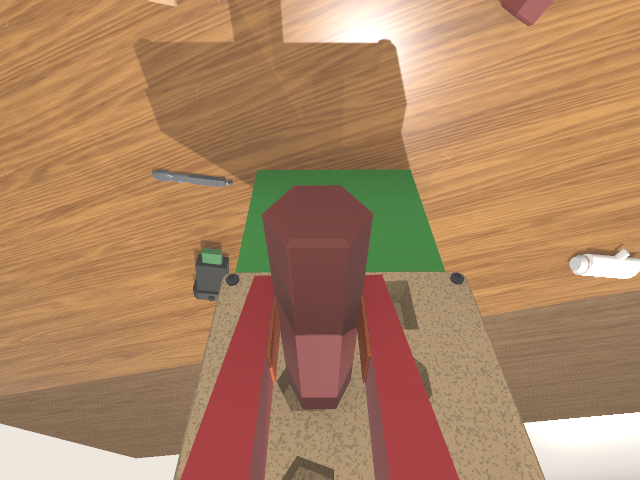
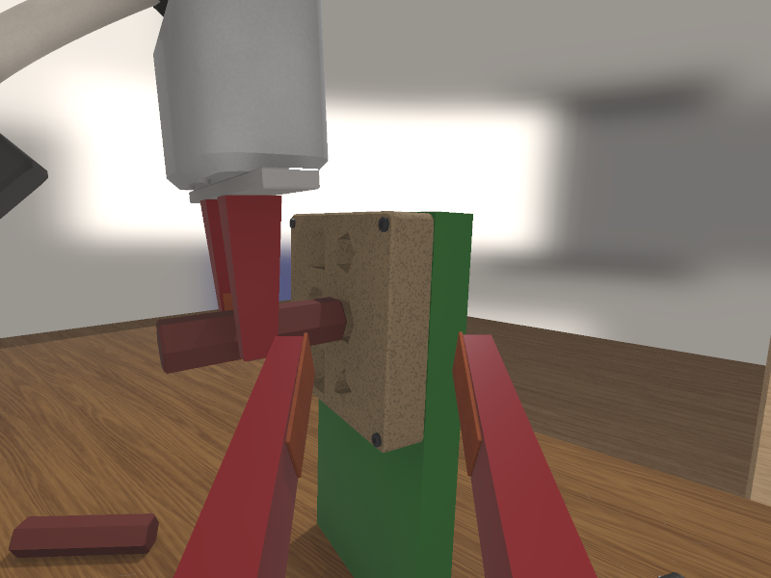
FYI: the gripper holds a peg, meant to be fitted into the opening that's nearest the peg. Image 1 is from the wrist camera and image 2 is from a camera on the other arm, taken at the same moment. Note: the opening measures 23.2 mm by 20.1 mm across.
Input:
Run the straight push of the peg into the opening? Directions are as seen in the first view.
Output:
No. Tilt the peg's rear end 4 deg to the near side, pivoting on its tip. Move the peg 4.0 mm left and 0.7 mm to the far side. Then push it straight in.

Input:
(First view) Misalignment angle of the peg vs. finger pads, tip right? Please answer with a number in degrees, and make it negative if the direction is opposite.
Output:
0
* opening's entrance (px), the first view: (308, 381)
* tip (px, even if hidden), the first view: (319, 381)
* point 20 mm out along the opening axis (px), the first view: (306, 358)
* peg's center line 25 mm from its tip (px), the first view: (319, 346)
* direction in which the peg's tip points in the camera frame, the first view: [0.00, 0.73, 0.68]
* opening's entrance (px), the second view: (343, 320)
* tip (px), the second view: (337, 317)
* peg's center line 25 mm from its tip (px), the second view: (289, 325)
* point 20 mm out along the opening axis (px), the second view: (304, 323)
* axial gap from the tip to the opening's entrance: 0.9 mm
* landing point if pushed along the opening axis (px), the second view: (339, 317)
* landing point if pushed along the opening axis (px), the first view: (319, 382)

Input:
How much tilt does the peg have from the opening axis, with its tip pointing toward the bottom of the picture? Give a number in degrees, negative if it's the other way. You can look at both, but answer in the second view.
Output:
-4
